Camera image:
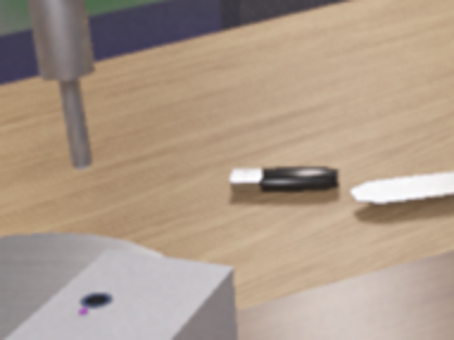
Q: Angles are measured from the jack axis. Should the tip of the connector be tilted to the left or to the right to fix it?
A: The tip should be tilted to the left.
